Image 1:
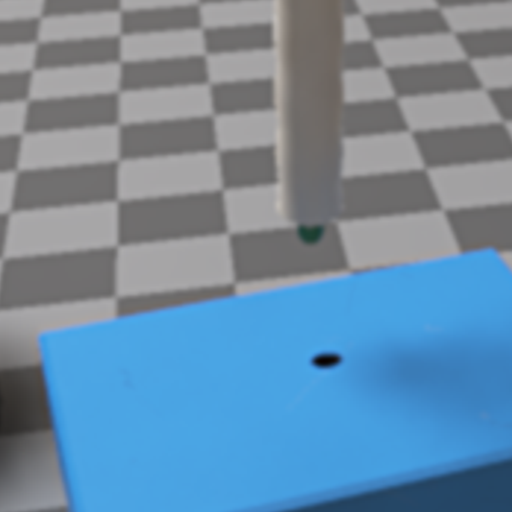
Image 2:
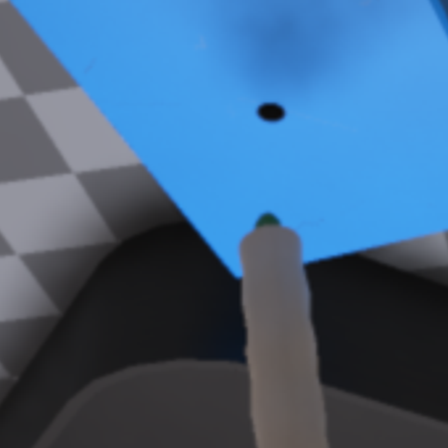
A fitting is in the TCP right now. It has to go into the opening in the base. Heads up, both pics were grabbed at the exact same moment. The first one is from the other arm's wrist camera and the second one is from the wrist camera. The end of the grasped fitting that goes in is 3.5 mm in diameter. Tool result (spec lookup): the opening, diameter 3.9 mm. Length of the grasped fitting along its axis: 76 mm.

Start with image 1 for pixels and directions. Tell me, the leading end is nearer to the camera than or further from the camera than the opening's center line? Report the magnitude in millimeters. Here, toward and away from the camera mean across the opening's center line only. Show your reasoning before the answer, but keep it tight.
Image 1: leading end at [310, 239], opening at [326, 360]
Image 2: leading end at [267, 218], opening at [271, 112]
Let g be the gap along the axis, d the offset away from image 1's camera, and s the offset to the right in image 1
s ≈ -0.8 mm
In image 1 it looks 15.6 mm out along the axis: 0.86 g + 0.51 d = 15.6
In image 2 it looks 1.2 mm across the axis (right is positive): -0.95 d - 0.31 s = 1.2
Solving: g = 18.7 mm, d = -1.0 mm
=> 1.0 mm nearer
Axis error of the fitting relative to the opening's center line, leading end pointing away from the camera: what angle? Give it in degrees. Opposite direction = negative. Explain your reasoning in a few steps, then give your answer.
If it were straight, the fitting would be seen about 64° from end-on
It's seen about 53° from end-on
Its tail end leans 64 - 53 = 11° nearer to the camera, so its leading end points further from the camera
=> 11
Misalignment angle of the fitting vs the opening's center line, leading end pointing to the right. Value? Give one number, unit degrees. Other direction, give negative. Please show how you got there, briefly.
Leading end at [310, 239]
30 mm back along its center line: [309, 35]
If it were straight, that would be at [292, 16]
The difference has a component of 15.0 px to the right
At about 8.5 px/mm, that's 15.0 / 8.5 = 1.8 mm
Its tail end leans asin(1.8 / 30) = 3° that way, so its leading end points to the left
=> -3
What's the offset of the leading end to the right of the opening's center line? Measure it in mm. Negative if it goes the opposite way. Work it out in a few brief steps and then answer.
Leading end at [310, 239], opening at [326, 360]
Gap along the axis ≈ 18.7 mm
Pushed straight in, it lands at [320, 364]
Its miss has a component of 6.2 px to the left
Scale that way ≈ 7.61 px/mm
Offset = 6.2 / 7.61 = 0.8 mm
=> -0.8
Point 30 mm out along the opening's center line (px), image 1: [310, 154]
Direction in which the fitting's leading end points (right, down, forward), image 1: [-0.07, 0.82, 0.56]
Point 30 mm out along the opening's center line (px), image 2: [249, 286]
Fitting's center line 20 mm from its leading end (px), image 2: [280, 337]
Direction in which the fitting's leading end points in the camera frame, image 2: [-0.18, -0.65, 0.74]
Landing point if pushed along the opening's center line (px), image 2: [279, 115]
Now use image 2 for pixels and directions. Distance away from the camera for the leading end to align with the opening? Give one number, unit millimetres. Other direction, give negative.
-0.5
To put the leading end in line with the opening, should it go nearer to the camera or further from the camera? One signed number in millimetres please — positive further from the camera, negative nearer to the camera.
-0.5
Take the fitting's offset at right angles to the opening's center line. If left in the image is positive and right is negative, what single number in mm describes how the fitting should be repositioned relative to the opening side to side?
+1.2 mm
